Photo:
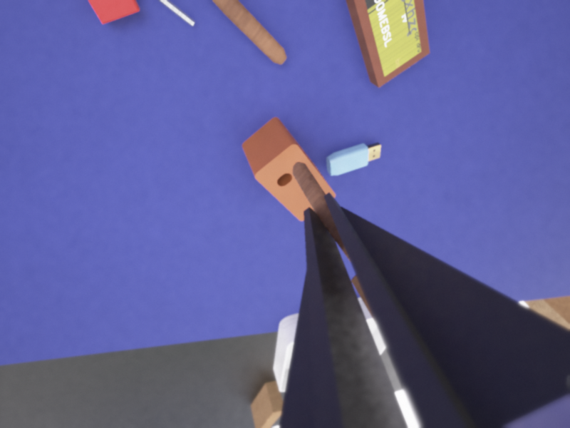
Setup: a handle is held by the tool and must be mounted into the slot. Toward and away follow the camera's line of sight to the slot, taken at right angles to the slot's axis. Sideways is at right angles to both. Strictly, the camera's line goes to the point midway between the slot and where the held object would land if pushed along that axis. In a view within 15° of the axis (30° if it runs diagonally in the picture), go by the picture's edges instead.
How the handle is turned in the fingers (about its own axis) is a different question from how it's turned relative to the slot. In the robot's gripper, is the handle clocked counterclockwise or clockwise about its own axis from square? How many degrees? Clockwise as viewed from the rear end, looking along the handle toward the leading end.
16° counterclockwise
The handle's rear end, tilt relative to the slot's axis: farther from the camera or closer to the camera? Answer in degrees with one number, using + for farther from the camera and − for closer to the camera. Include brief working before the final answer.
If it were straight, the handle would be seen about 38° from end-on
It's seen about 38° from end-on
Its rear end leans 38 - 38 = 0°
Answer: 0
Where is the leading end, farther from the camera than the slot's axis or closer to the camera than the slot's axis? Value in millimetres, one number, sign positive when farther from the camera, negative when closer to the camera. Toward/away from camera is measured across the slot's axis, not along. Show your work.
Leading end at (296, 165), slot at (284, 179)
Gap along the axis ≈ 11.8 mm
Pushed straight in, it lands at (290, 155)
Its miss has a component of 18.2 px closer to the camera
Scale that way ≈ 1.34 px/mm
Offset = 18.2 / 1.34 = 13.6 mm
Answer: -13.6
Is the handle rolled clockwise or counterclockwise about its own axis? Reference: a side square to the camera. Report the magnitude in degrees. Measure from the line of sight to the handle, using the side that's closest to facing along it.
22° counterclockwise
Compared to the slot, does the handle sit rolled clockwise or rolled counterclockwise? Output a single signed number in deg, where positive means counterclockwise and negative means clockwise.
16
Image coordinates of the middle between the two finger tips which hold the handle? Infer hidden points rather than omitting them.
(327, 213)
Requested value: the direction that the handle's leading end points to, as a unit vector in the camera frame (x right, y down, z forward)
[-0.32, -0.65, 0.69]
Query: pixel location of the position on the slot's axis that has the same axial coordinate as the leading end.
(290, 190)
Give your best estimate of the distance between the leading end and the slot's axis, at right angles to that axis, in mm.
17.1
